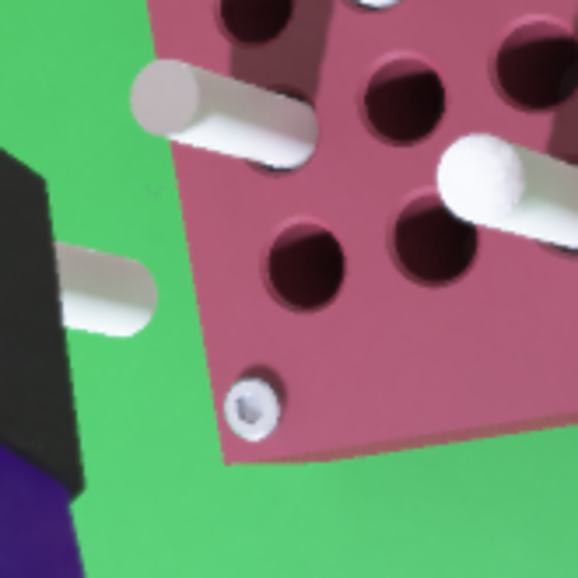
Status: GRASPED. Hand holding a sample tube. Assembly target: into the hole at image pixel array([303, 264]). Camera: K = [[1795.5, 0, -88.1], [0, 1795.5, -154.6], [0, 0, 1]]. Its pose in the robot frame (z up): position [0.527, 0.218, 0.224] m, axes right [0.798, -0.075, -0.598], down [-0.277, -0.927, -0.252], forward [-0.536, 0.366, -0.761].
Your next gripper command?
Swing the sample tube's back end 3 deg down in the image and 6 deg closer to the camera, pivoting on its tip. Move the sample tube 6.3 mm up in the image and 9.5 mm closer to the camera. Then guide it straight in.
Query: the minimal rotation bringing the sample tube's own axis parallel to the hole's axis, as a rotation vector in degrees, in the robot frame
[4, 5, 0]
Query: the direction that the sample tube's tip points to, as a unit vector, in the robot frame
[0.09, -0.07, -0.99]
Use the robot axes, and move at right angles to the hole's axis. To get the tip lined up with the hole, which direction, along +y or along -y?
+y
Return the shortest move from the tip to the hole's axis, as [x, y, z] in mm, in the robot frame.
[10.8, 3.6, 0.0]
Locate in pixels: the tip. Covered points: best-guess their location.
(128, 297)
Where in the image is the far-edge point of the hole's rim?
(265, 259)
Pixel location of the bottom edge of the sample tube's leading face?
(124, 332)
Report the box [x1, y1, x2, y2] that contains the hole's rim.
[265, 222, 342, 307]
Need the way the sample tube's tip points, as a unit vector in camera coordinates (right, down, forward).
[0.67, 0.30, 0.68]
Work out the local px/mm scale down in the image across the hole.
8.8
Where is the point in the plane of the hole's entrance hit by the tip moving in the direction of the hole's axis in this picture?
(224, 309)
